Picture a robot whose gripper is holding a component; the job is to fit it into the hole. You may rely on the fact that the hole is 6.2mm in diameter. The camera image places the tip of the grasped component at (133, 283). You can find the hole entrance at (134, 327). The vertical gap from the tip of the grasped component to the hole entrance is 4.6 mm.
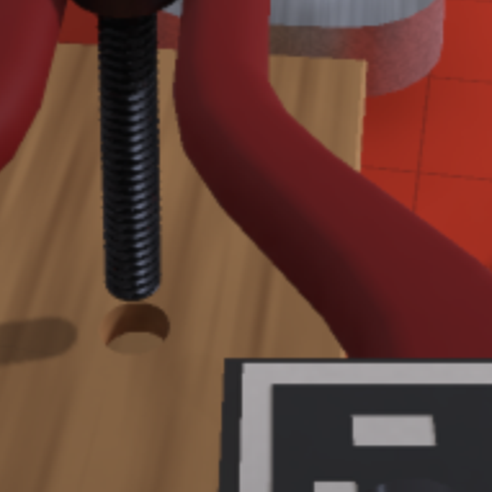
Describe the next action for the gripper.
It's lined up and straight, so push it straight in.
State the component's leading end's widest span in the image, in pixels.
56 px
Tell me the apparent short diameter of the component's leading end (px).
39 px
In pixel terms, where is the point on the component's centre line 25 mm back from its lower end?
(127, 39)
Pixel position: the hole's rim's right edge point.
(169, 324)
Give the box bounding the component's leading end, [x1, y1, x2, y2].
[105, 263, 161, 303]
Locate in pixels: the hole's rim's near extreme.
(135, 354)
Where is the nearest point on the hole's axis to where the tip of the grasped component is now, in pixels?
(132, 286)
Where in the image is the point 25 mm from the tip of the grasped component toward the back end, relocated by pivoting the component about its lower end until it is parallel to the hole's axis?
(122, 39)
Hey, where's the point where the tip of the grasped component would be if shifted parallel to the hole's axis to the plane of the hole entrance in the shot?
(135, 324)
